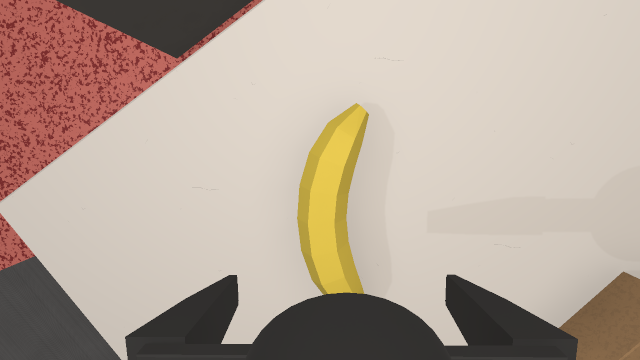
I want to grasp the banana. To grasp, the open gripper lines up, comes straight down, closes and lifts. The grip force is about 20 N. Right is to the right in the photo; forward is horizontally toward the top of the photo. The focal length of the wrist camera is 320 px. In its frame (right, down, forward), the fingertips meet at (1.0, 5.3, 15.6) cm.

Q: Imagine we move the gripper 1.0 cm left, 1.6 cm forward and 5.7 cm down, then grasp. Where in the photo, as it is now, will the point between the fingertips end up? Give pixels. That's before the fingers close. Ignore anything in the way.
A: (323, 224)

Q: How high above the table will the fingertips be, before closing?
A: 3.8 cm

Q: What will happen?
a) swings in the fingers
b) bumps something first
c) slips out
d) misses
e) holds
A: d
